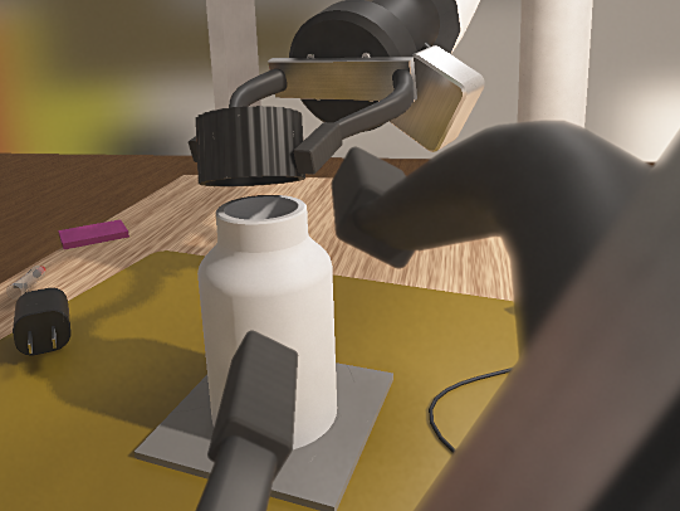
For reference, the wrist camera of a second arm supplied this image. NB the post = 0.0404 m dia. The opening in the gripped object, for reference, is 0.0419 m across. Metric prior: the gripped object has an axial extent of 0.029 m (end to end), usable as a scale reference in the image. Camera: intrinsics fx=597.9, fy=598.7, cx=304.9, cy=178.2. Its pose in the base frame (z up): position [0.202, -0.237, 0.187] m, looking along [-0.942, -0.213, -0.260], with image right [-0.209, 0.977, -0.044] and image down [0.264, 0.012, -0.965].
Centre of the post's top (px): [261, 207]
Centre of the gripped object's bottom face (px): [252, 181]
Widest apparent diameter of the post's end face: 88 px
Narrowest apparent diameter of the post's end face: 26 px
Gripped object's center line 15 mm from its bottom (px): [250, 148]
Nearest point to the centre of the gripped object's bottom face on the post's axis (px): [259, 183]
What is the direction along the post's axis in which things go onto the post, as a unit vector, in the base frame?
[0.00, 0.00, -1.00]
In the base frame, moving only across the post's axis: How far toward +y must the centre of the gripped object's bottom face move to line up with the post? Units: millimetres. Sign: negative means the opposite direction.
+4.0
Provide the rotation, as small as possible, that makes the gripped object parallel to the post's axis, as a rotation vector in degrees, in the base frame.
[-5, 20, 0]
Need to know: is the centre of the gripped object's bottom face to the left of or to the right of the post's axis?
Left
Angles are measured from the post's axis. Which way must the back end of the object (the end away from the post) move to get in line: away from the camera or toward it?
Toward it
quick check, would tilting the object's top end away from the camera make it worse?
yes
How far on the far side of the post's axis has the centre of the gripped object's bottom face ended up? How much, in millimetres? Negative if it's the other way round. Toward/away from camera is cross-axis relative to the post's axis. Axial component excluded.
+3.3
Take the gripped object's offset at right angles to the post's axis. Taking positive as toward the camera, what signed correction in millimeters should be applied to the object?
+3.3 mm
